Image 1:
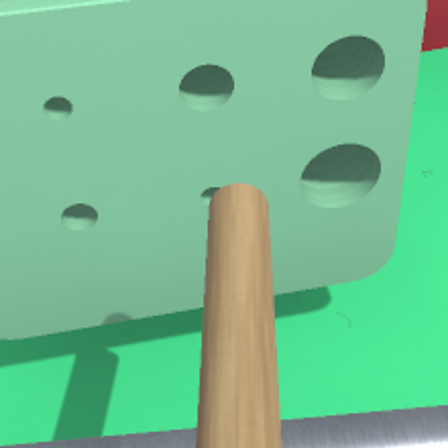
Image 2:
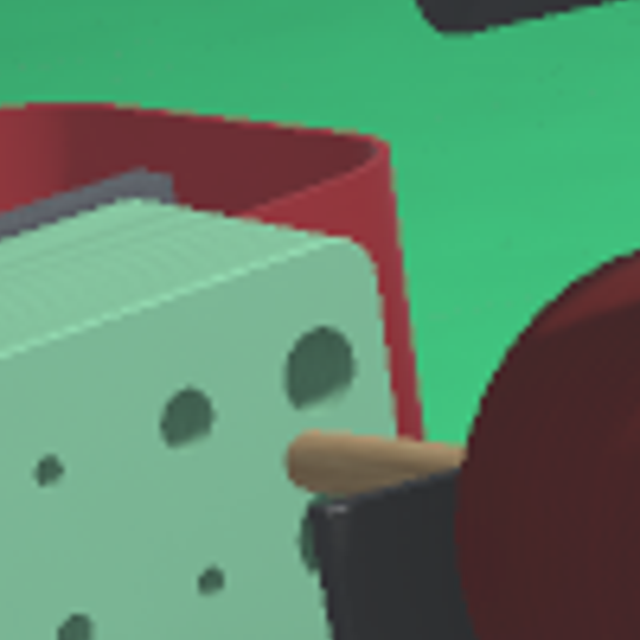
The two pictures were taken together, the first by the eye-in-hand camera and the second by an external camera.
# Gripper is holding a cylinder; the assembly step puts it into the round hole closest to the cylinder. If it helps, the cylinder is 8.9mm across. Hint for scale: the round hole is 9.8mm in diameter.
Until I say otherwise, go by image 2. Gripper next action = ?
Swing the cylinder's back end 3 degrees toward the bottom of the picture and 15 degrees to the far side, pivoting on its leading end. Shift the cylinder 1.1 mm toward the top of the picture. Then slide it straight in.

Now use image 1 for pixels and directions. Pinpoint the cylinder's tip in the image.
(238, 208)

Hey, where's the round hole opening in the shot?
(206, 88)

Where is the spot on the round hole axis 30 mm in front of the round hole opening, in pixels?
(241, 203)

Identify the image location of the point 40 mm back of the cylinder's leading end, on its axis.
(238, 416)

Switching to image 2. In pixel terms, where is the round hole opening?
(187, 421)

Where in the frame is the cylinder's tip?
(313, 461)

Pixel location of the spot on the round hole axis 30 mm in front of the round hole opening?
(314, 453)

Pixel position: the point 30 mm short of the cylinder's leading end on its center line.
(409, 472)

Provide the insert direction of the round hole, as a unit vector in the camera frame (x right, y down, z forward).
[-0.62, -0.24, 0.75]

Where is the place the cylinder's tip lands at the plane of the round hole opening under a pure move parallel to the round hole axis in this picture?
(185, 428)

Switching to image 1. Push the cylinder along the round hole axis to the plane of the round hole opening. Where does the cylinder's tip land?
(204, 93)
